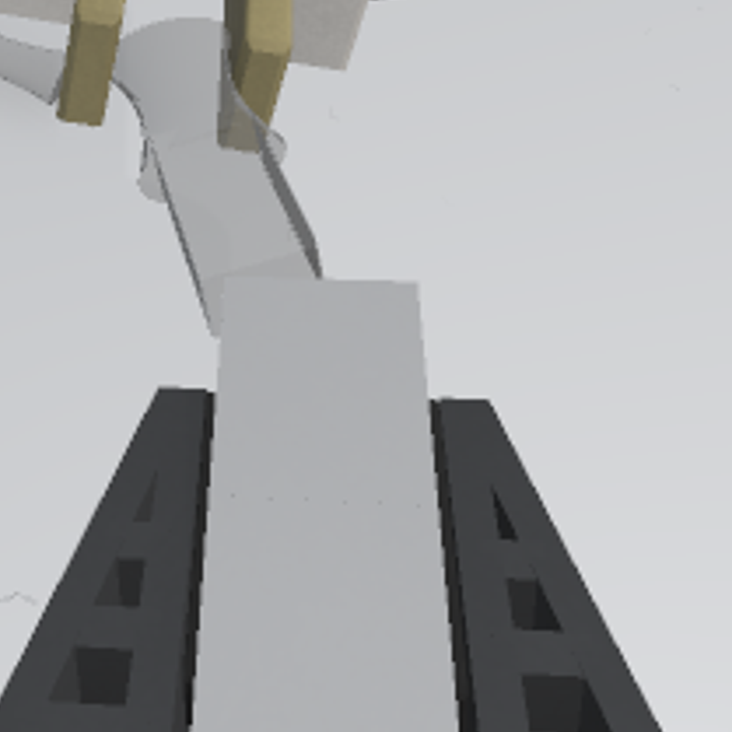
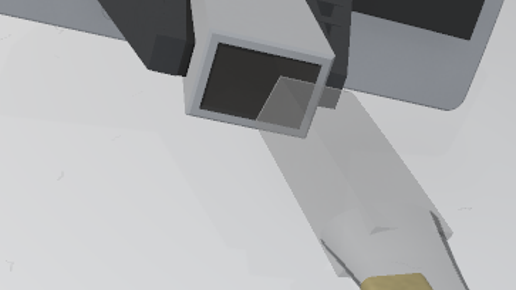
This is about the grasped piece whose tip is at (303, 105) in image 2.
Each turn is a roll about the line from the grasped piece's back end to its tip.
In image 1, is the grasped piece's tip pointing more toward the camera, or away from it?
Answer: Toward
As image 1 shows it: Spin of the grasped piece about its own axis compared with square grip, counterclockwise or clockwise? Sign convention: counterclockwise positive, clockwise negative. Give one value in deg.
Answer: 22
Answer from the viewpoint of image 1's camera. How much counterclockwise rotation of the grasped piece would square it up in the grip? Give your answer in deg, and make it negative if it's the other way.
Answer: -22
